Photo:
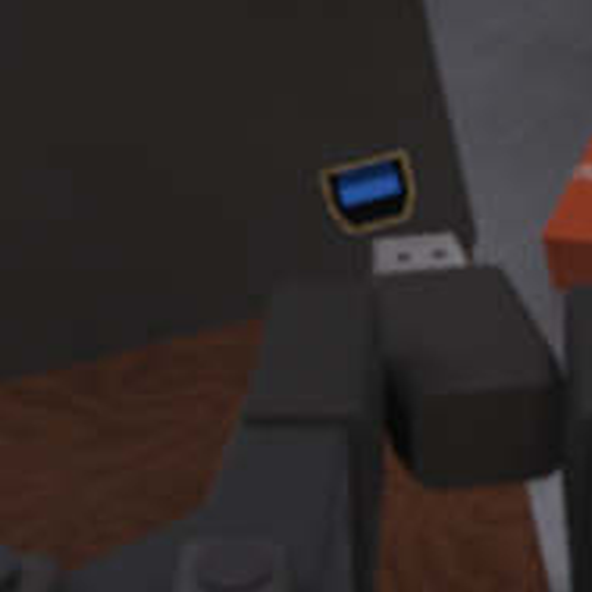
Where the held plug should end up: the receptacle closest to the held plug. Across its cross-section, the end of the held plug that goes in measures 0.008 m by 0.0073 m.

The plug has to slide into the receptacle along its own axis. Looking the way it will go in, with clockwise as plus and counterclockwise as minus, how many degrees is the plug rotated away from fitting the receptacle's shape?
+13°

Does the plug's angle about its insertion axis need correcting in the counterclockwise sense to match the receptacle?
Yes.

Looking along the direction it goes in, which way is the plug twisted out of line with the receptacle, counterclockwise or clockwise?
It's twisted 13° clockwise out of line.

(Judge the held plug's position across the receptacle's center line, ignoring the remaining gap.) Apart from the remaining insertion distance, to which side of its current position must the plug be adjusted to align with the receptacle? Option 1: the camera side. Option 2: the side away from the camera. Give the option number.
2

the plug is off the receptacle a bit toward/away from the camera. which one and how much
toward, 1.9 mm

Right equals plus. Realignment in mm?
-2.5 mm

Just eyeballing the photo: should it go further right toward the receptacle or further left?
It should go further left.

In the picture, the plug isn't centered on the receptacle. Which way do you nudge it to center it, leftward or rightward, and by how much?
Leftward, 2.5 mm

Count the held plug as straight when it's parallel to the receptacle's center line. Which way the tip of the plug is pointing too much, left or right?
It points too much to the left.

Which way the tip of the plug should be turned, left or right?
It should be turned to the right.

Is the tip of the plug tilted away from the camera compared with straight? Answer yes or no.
yes

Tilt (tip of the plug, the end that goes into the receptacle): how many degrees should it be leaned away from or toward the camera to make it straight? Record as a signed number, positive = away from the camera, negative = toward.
-13°

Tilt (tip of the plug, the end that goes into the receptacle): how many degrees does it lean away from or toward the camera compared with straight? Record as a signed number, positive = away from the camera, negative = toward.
13°
